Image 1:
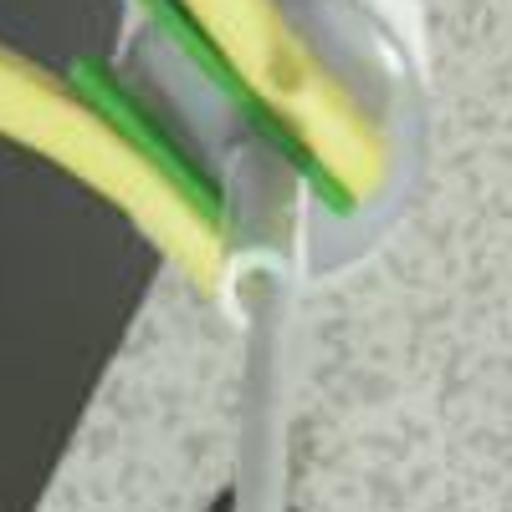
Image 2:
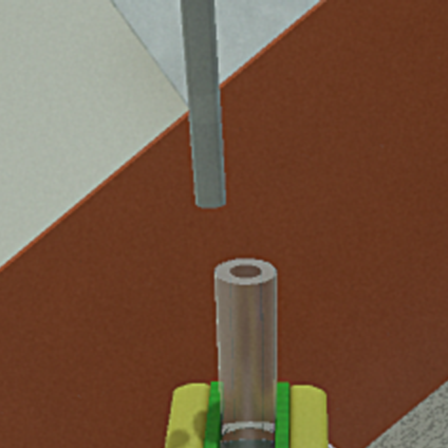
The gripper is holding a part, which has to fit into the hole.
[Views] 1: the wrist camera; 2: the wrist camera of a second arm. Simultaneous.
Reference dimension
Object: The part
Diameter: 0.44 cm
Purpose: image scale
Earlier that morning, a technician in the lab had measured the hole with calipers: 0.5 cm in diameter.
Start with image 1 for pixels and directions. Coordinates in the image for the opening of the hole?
(258, 291)
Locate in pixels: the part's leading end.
(271, 295)
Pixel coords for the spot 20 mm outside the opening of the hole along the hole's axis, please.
(252, 377)
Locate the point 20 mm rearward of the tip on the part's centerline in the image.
(266, 379)
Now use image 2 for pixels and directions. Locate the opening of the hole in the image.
(245, 271)
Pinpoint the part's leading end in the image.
(210, 202)
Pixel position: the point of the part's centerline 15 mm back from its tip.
(203, 94)
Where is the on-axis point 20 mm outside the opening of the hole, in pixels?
(243, 138)
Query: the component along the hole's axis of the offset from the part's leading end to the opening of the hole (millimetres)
11.6 mm
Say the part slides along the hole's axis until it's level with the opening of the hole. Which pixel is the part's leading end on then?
(214, 277)
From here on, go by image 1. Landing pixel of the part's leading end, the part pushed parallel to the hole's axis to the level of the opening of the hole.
(274, 247)
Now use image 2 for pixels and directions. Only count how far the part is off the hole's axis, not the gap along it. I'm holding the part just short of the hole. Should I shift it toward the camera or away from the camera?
I should shift it away from the camera.
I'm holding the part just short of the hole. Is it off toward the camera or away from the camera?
It's off toward the camera.
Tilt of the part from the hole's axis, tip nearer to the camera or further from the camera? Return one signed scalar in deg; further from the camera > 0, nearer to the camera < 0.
1
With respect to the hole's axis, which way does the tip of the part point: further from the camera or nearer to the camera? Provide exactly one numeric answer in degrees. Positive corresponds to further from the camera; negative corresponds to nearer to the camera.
1
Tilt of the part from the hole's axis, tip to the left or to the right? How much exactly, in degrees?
Right, 1°
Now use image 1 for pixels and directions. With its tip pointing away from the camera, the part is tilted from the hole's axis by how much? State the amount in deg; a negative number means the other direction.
2
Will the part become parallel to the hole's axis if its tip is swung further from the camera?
No
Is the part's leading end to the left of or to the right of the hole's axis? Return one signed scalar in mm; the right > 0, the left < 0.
1.4
